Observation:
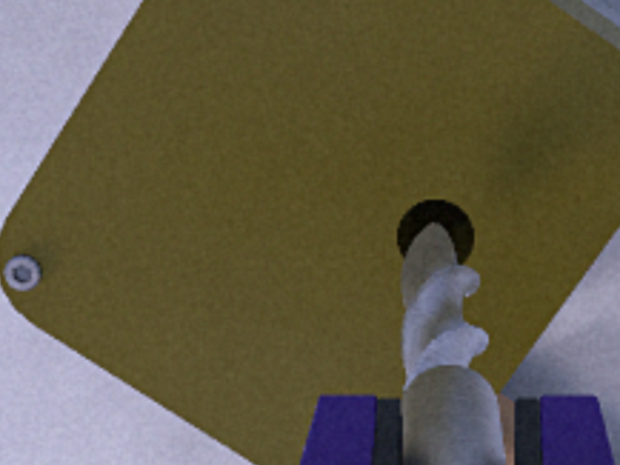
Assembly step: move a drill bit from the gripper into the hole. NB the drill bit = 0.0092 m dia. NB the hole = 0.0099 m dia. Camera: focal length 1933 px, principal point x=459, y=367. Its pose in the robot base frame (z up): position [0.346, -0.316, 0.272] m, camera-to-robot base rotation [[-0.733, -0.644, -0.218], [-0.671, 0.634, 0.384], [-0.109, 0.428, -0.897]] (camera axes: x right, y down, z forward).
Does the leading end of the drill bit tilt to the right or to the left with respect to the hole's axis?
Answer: Left
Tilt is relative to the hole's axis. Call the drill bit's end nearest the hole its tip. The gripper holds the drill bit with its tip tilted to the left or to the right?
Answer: The tip is tilted to the left.
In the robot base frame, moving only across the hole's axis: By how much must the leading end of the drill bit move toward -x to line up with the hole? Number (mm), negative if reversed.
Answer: -0.6
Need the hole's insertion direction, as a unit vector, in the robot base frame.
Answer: [-0.03, 0.18, -0.98]
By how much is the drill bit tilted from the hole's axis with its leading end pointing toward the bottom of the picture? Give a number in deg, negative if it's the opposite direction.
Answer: -1.4
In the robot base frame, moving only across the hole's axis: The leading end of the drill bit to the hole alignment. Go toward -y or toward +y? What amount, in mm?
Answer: 0.3 mm +y
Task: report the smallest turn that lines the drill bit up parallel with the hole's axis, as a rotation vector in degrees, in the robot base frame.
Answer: [0, 2, 0]
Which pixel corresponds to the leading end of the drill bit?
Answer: x=439, y=259
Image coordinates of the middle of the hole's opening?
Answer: x=435, y=237
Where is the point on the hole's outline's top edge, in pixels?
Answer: x=435, y=199
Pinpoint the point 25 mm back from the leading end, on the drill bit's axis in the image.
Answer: x=443, y=318
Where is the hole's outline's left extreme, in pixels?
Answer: x=396, y=237
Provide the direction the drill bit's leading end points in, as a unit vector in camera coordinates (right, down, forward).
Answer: [-0.03, -0.31, 0.95]
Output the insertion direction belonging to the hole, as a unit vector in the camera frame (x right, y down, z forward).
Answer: [0.01, -0.29, 0.96]
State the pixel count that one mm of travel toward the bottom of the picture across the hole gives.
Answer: 7.7
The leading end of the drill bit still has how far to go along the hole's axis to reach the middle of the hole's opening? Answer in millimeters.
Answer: Hard to tell when looking along the axis: roughly 0 to 22 mm. A look from the side would help.
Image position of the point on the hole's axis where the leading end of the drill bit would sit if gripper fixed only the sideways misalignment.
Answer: x=433, y=257
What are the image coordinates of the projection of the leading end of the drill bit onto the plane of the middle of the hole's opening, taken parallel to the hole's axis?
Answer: x=440, y=238
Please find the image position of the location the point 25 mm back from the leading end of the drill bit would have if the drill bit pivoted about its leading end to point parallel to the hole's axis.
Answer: x=435, y=313
